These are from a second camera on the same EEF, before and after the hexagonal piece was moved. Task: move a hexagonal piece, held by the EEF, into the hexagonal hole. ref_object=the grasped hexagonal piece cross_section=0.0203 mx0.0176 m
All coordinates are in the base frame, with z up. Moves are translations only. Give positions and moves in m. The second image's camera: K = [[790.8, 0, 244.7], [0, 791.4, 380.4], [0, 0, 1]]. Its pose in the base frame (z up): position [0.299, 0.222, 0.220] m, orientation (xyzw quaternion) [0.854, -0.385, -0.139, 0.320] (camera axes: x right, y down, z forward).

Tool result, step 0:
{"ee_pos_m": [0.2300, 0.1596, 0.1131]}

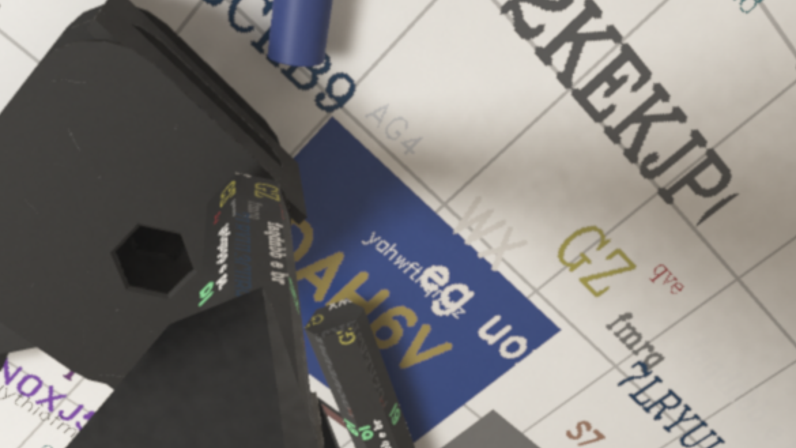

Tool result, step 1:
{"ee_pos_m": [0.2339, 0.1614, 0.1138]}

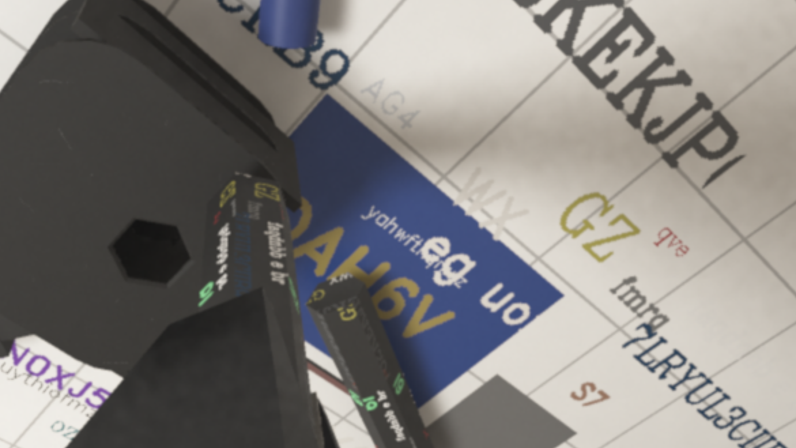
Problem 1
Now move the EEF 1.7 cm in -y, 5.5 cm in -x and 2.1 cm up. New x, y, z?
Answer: [0.1789, 0.1444, 0.1348]
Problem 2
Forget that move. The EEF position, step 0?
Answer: [0.2300, 0.1596, 0.1131]
